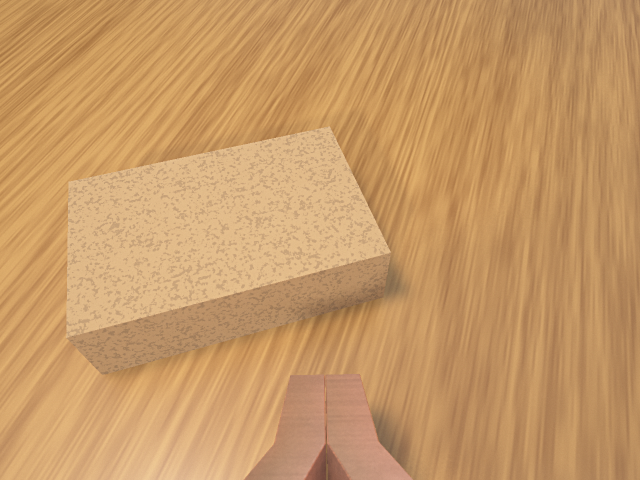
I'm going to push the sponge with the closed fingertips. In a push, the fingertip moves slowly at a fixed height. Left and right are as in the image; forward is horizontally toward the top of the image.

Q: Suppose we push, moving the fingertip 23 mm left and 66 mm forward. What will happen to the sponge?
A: It slides, and turns counterclockwise by about 15° (seen from above).

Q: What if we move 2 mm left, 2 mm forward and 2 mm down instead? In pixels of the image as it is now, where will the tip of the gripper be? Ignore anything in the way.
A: (317, 402)

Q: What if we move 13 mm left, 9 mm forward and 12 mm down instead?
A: (281, 388)

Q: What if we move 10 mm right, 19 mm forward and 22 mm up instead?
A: (364, 301)

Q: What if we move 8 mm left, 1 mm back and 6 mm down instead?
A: (295, 416)
